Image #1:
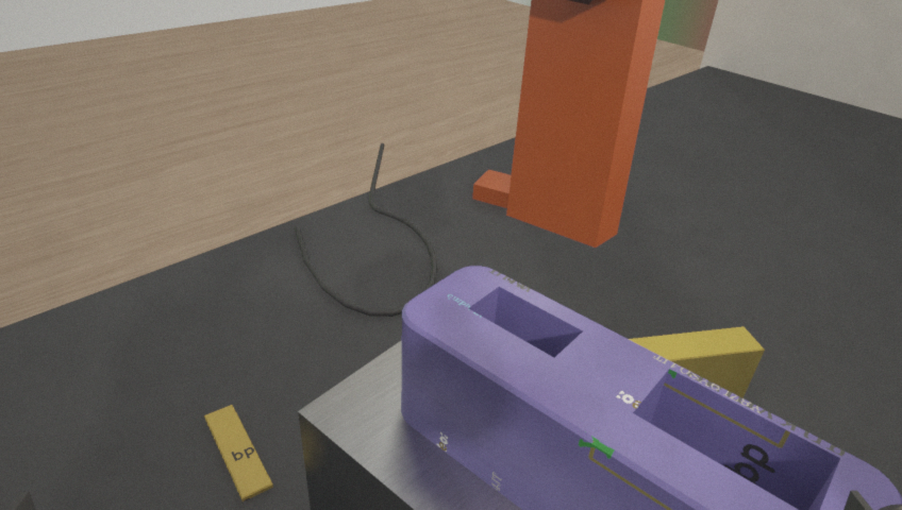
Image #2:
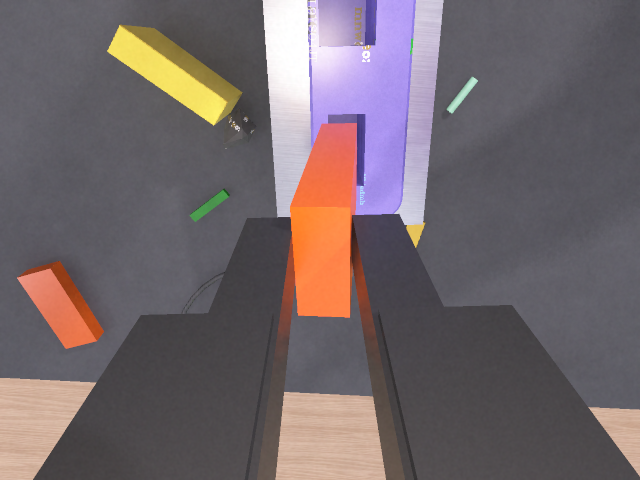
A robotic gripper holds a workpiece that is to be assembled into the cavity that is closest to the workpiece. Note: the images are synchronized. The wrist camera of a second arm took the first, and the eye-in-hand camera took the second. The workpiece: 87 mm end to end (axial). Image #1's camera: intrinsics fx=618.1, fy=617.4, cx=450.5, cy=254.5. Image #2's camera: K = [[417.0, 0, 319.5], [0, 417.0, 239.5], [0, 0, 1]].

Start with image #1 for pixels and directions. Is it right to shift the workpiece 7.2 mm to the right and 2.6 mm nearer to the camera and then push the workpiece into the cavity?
No. That move goes the wrong way. Swing the workpiece's rear end 7.1° nearer to the camera, pivoting on its tip. Shift the workpiece 7.2 mm to the left and 2.6 mm nearer to the camera. Then guide it straight in.
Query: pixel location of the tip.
(560, 224)
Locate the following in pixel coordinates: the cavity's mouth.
(524, 319)
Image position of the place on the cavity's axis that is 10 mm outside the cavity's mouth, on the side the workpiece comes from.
(527, 299)
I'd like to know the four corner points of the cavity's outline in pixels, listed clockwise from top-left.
(467, 308), (499, 286), (583, 331), (554, 358)
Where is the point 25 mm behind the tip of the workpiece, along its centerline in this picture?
(571, 155)
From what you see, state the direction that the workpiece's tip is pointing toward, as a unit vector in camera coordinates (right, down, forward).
[-0.06, 0.89, 0.45]
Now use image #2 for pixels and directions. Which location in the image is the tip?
(339, 162)
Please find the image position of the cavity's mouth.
(346, 151)
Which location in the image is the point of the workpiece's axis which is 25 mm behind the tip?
(336, 182)
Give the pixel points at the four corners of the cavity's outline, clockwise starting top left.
(327, 114), (365, 113), (363, 186), (328, 186)
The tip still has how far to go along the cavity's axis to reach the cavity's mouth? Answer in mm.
42.4 mm
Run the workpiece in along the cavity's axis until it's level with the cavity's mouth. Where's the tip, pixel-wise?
(336, 142)
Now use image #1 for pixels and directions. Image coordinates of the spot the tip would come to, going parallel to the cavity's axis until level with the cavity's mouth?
(544, 318)
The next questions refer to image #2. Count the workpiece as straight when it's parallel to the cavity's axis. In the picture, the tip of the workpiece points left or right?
right
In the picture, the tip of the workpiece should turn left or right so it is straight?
left
